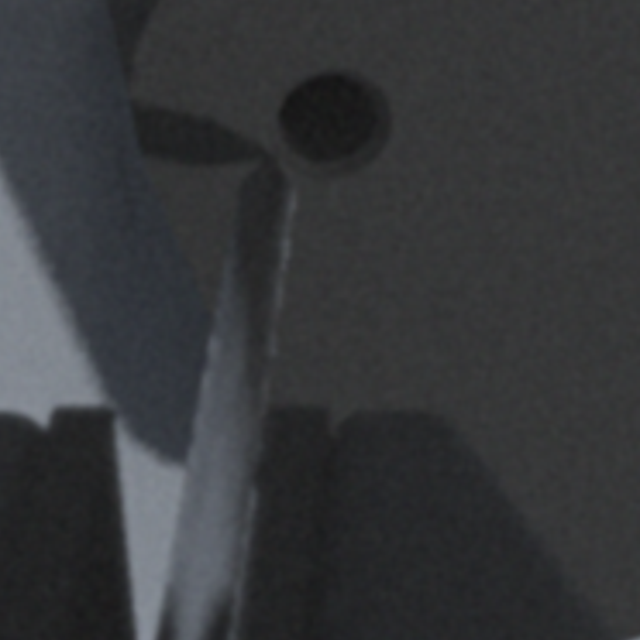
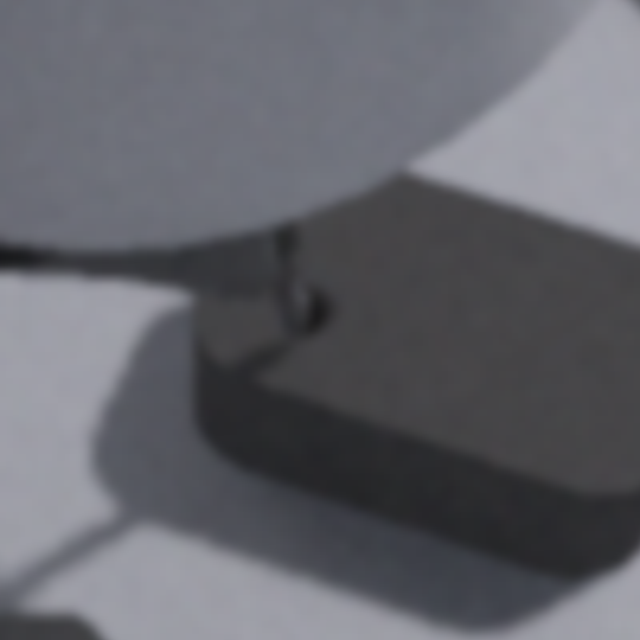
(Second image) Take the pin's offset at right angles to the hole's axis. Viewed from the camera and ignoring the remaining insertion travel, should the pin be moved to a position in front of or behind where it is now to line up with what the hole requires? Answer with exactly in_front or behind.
behind
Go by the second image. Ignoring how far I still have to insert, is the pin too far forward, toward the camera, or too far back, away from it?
It's too far forward.
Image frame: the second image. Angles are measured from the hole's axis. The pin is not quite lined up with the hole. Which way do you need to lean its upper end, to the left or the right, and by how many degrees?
To the right, 7°
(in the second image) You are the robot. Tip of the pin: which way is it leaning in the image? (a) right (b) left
a
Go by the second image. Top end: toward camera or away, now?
toward
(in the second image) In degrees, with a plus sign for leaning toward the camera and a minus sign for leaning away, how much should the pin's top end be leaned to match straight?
-10°
